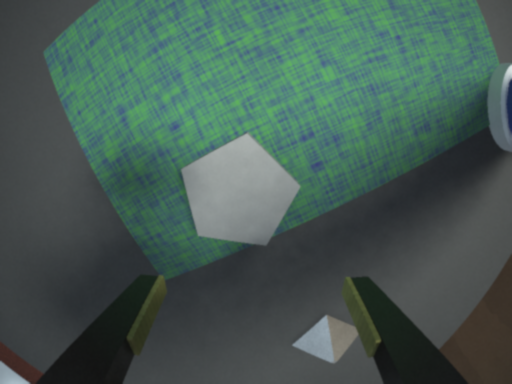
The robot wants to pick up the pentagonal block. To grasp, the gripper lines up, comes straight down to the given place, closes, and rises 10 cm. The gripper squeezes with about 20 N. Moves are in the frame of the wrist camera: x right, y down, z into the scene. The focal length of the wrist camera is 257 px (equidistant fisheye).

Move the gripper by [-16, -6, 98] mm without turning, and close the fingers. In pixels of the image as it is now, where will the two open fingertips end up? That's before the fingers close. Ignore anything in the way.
[189, 230] and [278, 231]

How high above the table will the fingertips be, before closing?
5 mm

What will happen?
It's held firmly, and lifts cleanly.

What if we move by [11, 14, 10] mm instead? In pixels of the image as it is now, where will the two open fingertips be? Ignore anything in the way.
[200, 308] and [356, 305]

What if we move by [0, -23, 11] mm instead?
[171, 219] and [336, 221]

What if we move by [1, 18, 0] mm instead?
[171, 324] and [340, 325]

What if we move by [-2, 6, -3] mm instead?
[159, 299] and [339, 302]

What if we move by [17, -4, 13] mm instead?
[214, 266] and [369, 263]

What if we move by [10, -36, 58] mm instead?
[214, 189] and [328, 190]

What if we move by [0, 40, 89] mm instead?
[210, 292] and [300, 293]

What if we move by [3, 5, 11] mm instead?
[183, 286] and [341, 287]
